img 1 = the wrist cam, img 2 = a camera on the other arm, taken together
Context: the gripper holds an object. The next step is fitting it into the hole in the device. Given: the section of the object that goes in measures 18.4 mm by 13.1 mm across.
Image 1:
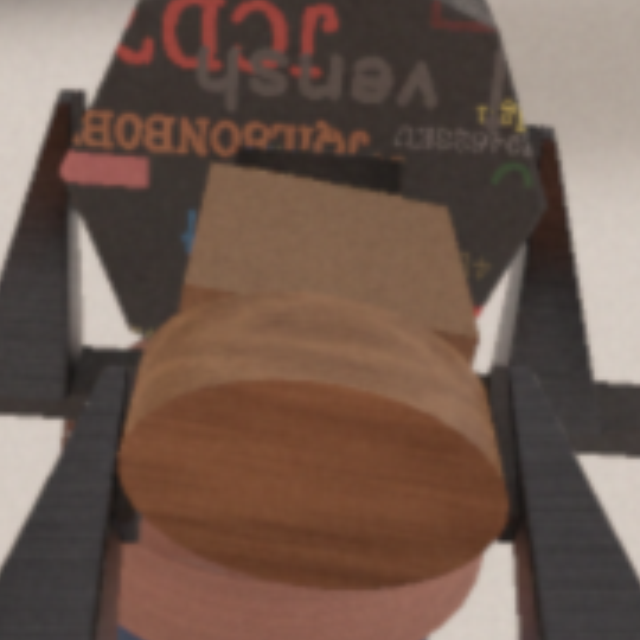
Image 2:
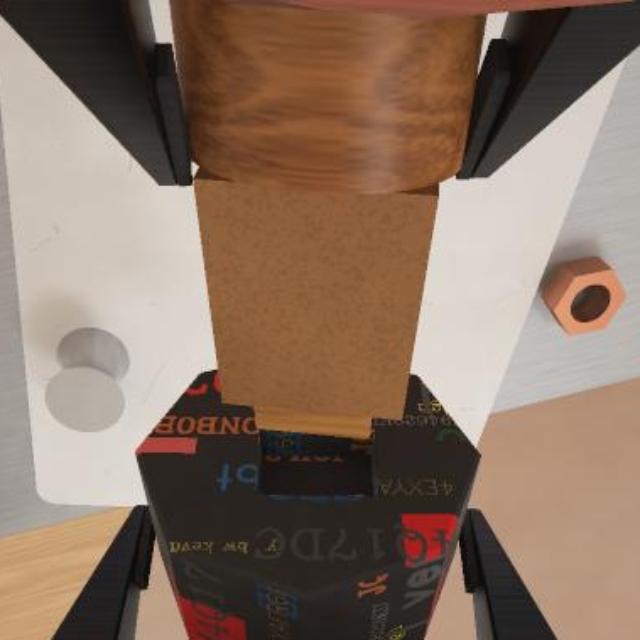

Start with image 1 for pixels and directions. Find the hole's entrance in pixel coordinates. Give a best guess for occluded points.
[315, 211]
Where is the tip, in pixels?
[315, 230]
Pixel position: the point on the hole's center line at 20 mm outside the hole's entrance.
[315, 274]
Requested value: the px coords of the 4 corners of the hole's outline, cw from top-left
[236, 147], [403, 159], [390, 273], [230, 261]
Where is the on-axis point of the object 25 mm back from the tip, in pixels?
[315, 318]
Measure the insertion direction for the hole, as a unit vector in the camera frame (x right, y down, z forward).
[0.00, -0.46, 0.89]
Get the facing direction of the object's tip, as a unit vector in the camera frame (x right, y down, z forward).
[0.00, -0.46, 0.89]
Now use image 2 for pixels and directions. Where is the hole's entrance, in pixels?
[316, 461]
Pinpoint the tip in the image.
[317, 408]
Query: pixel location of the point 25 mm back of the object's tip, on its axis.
[320, 274]
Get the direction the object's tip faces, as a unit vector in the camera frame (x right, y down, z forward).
[-0.01, 0.66, 0.75]
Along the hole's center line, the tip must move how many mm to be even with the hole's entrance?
11 mm
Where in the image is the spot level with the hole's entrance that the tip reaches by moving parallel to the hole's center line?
[316, 453]
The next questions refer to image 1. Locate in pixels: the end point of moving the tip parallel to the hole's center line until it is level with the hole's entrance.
[315, 198]
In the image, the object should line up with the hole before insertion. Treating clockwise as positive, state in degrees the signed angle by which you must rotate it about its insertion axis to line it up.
-7.0°
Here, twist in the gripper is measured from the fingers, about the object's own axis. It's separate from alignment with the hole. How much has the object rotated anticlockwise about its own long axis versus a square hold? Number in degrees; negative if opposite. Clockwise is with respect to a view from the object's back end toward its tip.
-11.5
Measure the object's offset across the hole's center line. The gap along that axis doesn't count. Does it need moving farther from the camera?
Yes.
